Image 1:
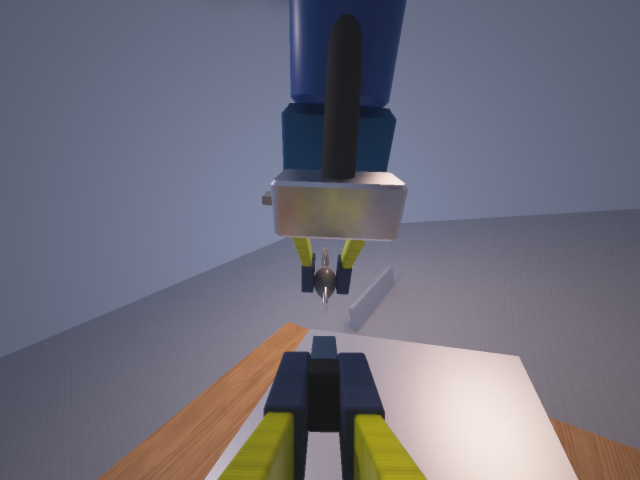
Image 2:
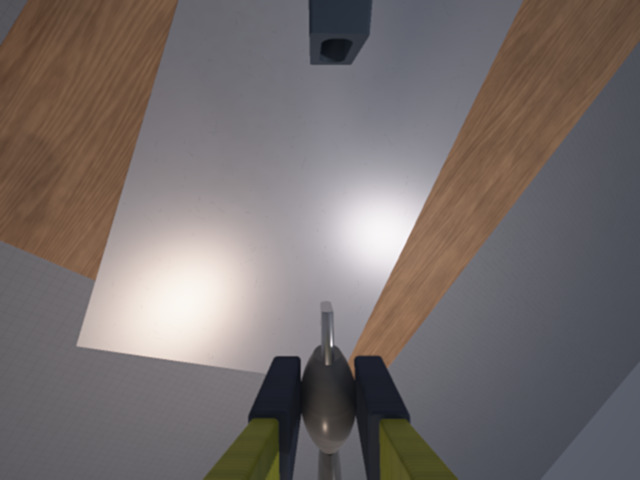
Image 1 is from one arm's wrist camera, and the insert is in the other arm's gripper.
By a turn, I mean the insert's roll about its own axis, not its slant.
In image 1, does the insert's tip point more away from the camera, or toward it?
Toward
